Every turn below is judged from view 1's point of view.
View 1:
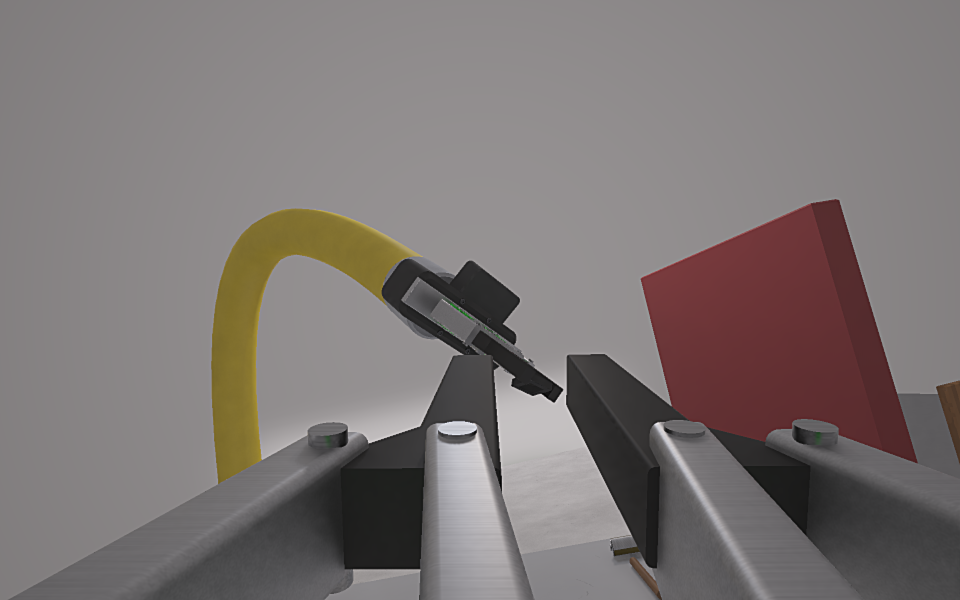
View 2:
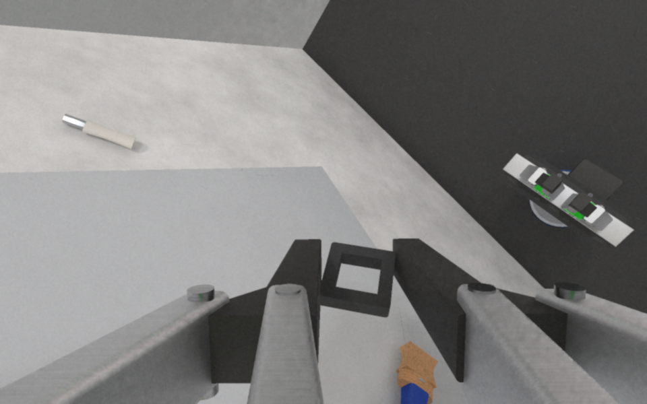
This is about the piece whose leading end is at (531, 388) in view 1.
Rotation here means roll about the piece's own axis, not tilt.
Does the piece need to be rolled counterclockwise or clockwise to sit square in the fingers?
Clockwise
